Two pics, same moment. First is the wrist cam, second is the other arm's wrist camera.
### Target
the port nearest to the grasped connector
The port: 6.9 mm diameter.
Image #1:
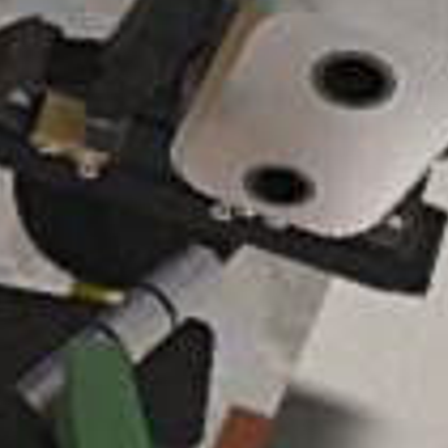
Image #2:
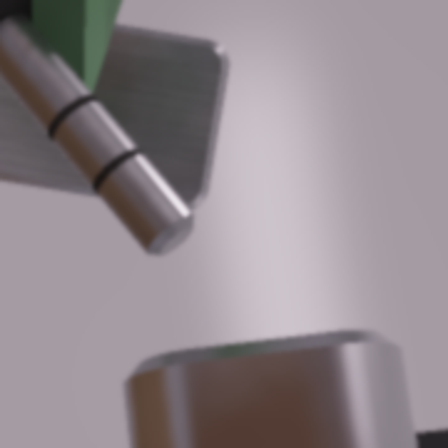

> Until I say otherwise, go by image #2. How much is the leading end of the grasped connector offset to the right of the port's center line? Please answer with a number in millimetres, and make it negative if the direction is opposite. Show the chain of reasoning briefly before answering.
Tip at (176, 241), port at (254, 354)
Gap along the axis ≈ 12.2 mm
Pushed straight in, it lands at (190, 357)
Its miss has a component of 63.8 px left
Scale that way ≈ 9.87 px/mm
Offset = 63.8 / 9.87 = 6.5 mm
=> -6.5
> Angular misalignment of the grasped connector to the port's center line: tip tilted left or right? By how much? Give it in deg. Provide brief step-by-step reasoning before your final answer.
Tip at (176, 241)
20 mm back along its center line: (56, 98)
If it were straight, that would be at (155, 60)
The difference has a component of 101.5 px left
At about 9.5 px/mm, that's 101.5 / 9.5 = 10.7 mm
Its tail end leans asin(10.7 / 20) = 32° that way, so its tip points right
=> 32° right
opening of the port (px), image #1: (278, 185)
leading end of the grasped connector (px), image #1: (208, 261)
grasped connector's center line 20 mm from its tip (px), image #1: (88, 364)
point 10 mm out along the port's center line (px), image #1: (269, 253)
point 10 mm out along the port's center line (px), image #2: (242, 260)
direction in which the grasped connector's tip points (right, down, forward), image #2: [0.63, 0.76, -0.15]
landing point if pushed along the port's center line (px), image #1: (222, 179)
